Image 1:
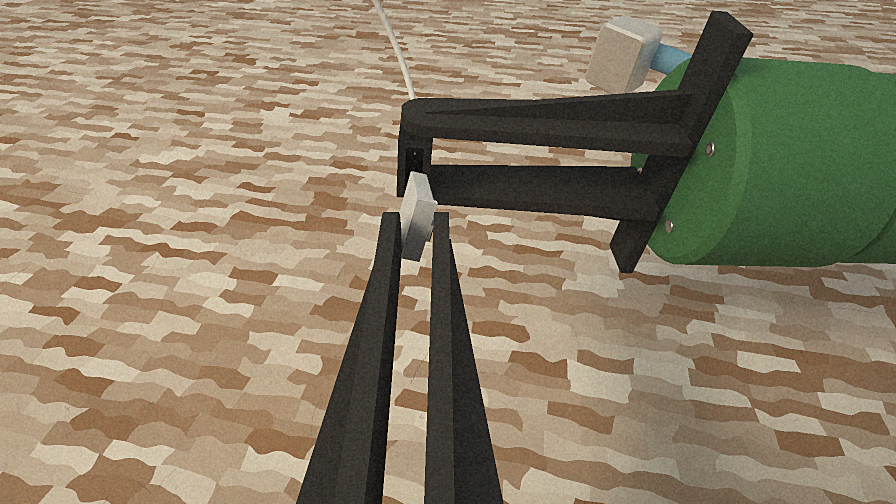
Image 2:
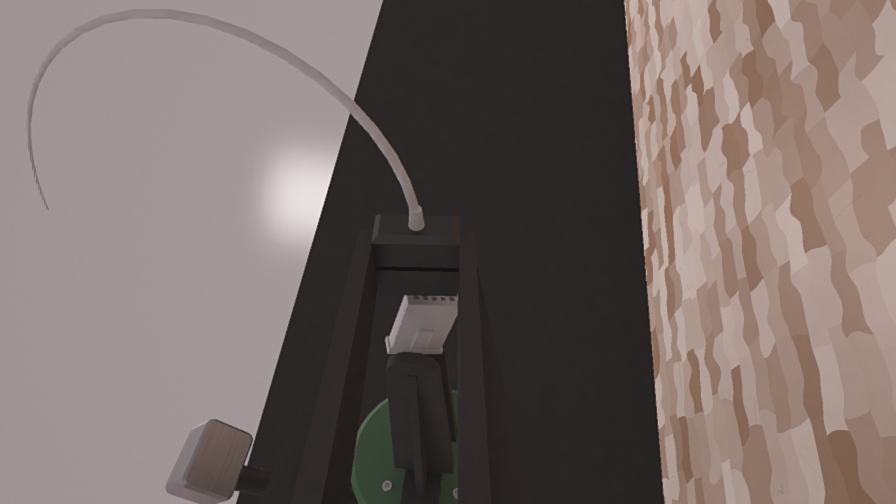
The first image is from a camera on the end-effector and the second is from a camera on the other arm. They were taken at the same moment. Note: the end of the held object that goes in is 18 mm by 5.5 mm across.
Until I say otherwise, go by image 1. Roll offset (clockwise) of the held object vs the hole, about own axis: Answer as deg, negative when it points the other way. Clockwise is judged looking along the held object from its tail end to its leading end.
+13
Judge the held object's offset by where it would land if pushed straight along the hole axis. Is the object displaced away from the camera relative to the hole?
Yes
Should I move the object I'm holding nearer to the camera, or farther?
I should move it nearer.
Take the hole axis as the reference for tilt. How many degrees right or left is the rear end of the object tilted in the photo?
6° right.
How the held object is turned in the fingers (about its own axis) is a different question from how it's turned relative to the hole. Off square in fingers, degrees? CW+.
+17°
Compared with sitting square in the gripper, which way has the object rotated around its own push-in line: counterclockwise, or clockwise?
It has rotated clockwise, by 17 degrees.
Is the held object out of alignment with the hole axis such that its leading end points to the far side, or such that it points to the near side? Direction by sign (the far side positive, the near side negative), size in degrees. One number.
+17
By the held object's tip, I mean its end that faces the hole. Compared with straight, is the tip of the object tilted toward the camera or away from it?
The tip is tilted 17° away from the camera.
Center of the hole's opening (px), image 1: [413, 170]
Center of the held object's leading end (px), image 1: [411, 197]
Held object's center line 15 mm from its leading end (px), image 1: [415, 216]
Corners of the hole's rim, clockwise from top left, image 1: [406, 147], [423, 148], [420, 192], [404, 191]
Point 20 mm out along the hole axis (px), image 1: [410, 208]
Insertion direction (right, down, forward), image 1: [0.00, -0.70, 0.71]
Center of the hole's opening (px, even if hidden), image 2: [418, 281]
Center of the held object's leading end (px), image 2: [434, 298]
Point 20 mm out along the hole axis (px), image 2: [420, 318]
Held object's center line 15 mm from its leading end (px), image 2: [421, 327]
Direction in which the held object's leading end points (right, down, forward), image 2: [0.30, -0.72, -0.63]
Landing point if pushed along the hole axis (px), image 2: [434, 281]
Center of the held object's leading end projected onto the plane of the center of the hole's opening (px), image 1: [413, 182]
